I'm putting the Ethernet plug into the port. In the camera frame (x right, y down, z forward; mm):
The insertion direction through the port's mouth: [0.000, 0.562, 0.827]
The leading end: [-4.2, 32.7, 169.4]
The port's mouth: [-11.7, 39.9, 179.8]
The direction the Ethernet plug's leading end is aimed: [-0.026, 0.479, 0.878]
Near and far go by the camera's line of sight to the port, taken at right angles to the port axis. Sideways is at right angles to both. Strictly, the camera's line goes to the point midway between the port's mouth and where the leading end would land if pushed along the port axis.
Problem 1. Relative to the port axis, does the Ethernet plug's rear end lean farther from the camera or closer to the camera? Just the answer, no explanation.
closer
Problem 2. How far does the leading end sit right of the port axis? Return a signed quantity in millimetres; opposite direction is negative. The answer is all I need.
7
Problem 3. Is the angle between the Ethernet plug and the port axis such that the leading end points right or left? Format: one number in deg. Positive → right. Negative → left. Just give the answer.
-0.9
